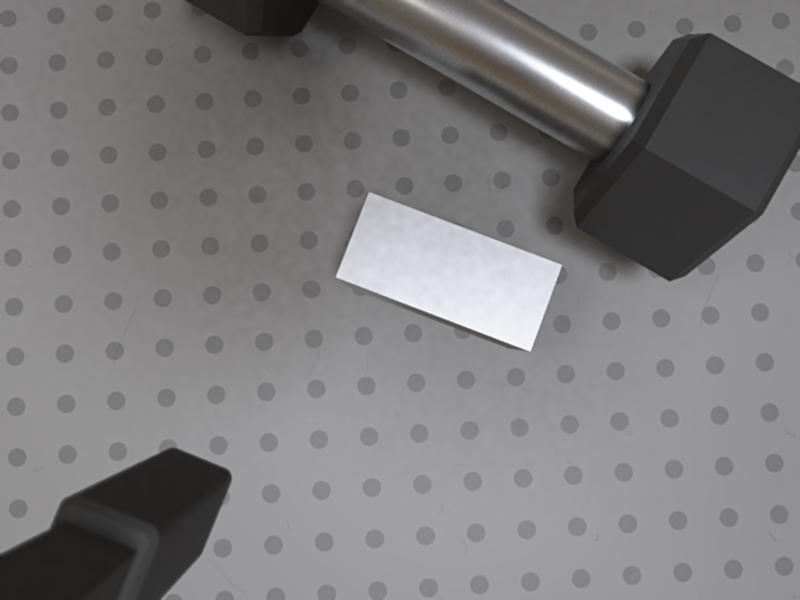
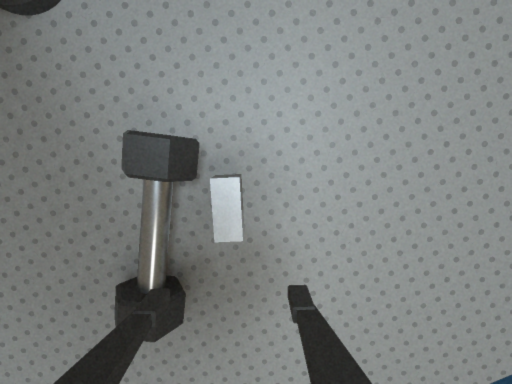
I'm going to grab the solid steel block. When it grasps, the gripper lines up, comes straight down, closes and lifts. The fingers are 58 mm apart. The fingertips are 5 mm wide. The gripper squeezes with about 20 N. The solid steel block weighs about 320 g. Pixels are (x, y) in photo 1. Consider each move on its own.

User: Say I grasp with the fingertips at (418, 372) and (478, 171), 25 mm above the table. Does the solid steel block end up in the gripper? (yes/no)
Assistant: yes

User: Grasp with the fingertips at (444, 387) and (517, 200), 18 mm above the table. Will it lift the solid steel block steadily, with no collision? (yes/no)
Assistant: yes

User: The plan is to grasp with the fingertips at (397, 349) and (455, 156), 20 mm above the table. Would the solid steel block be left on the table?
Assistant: No.

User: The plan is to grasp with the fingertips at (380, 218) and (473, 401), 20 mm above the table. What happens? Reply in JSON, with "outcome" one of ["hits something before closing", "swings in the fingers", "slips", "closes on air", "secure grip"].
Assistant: {"outcome": "hits something before closing"}

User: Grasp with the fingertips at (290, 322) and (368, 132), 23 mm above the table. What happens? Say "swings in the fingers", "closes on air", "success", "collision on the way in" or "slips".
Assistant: closes on air

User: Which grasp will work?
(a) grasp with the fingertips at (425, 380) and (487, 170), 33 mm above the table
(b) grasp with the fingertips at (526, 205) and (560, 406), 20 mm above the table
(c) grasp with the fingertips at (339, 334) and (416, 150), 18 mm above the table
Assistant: (c)
